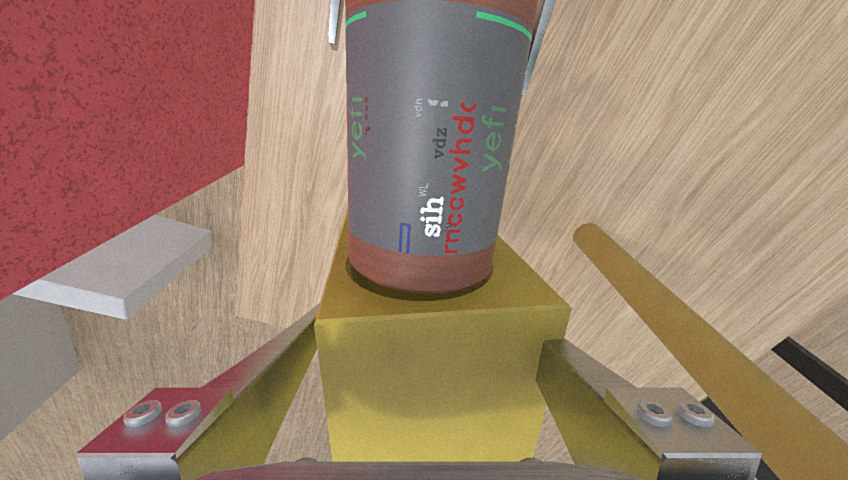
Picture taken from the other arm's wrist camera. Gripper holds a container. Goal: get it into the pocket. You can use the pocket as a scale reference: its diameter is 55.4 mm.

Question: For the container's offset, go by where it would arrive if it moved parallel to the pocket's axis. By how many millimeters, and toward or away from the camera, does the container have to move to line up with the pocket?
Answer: 6 mm away from the camera.

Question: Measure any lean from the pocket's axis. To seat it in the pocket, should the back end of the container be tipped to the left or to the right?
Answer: left

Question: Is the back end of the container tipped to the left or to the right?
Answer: right
